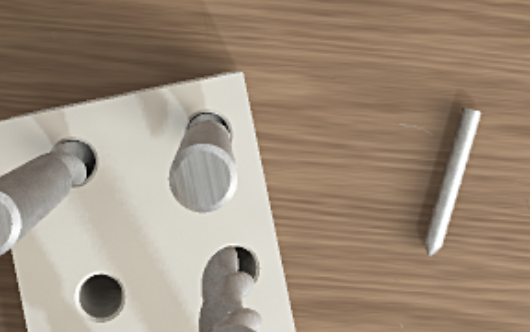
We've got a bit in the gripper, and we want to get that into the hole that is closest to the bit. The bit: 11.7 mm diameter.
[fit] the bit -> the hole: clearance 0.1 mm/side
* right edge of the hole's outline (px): (256, 268)
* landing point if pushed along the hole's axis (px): (225, 242)
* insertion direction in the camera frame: [-0.03, 0.01, 1.00]
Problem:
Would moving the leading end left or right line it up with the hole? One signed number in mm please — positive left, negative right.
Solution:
-2.6
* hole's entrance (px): (234, 268)
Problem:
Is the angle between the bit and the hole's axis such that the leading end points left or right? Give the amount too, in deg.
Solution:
0°
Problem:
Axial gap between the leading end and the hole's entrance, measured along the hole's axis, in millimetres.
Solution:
Unclear from nearly end-on: probably 22 to 47 mm. A look from the side would settle it.
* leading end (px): (226, 269)
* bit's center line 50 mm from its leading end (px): (230, 330)
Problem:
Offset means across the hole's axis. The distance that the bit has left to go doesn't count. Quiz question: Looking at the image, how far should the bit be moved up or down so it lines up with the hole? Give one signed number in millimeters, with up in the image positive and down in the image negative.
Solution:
-7.1 mm
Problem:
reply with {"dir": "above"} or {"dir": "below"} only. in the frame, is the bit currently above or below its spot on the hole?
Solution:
{"dir": "above"}
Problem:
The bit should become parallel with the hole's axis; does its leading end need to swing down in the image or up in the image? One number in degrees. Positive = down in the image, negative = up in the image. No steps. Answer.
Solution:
-1
